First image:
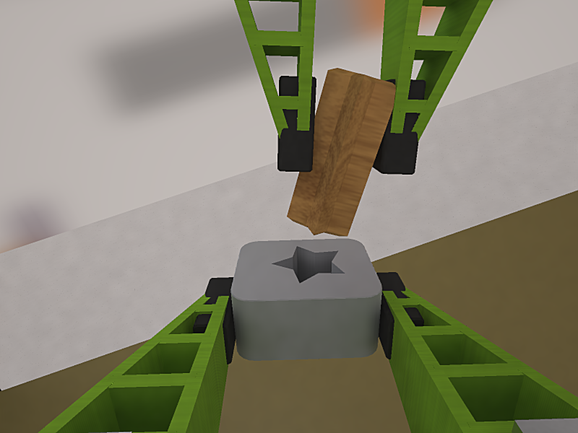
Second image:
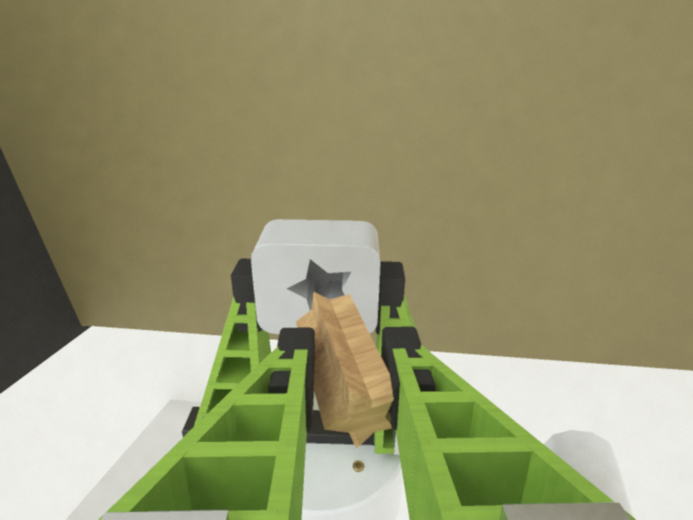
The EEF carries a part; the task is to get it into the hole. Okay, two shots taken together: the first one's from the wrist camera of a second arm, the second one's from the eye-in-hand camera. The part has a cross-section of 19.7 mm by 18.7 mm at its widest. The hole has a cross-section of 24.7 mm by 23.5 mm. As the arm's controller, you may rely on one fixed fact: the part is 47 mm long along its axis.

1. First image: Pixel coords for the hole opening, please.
(310, 262)

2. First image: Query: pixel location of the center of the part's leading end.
(317, 226)

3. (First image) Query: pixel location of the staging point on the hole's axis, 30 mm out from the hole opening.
(309, 175)

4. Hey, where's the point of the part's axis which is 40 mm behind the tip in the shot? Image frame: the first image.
(357, 99)

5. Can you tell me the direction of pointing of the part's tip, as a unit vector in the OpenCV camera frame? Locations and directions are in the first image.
[-0.25, 0.90, 0.36]

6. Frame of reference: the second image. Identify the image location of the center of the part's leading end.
(325, 312)

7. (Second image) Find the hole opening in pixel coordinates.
(322, 289)

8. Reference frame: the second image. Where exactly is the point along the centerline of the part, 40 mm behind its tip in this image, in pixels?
(359, 401)

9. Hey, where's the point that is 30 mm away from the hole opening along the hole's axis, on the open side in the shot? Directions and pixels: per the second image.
(314, 342)

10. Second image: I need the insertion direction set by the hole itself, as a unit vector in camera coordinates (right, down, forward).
[0.03, -0.45, 0.89]

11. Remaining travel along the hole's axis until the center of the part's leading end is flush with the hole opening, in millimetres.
13 mm

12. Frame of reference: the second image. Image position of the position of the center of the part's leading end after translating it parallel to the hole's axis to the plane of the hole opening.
(328, 290)

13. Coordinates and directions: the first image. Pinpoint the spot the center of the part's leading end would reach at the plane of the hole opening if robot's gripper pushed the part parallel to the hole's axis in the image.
(317, 263)

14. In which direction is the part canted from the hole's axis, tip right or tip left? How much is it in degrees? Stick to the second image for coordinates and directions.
Left, 16 degrees

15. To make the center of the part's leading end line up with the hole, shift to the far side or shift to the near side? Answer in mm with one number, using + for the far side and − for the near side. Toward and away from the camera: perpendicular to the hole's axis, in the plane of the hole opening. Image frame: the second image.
0

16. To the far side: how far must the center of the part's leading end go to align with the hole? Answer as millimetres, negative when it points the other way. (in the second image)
0

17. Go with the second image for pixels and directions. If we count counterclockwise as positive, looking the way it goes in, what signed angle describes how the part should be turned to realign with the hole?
-6°

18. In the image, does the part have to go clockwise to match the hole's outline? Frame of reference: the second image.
Yes.
